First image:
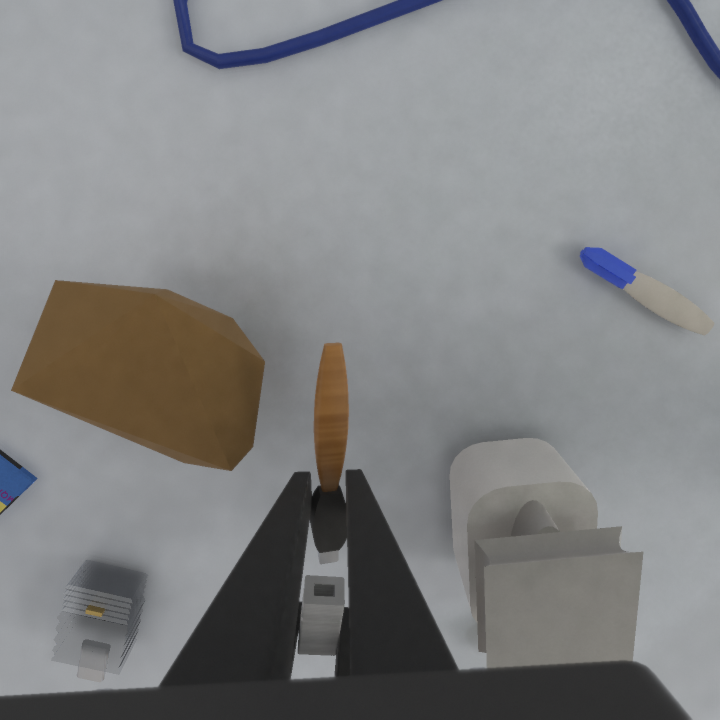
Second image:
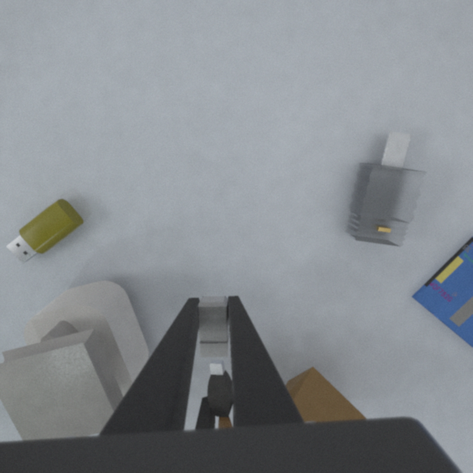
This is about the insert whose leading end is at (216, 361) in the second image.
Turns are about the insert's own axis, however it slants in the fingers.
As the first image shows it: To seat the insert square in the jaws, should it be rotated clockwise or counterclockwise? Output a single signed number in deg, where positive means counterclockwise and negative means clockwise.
-11
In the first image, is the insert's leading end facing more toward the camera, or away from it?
away
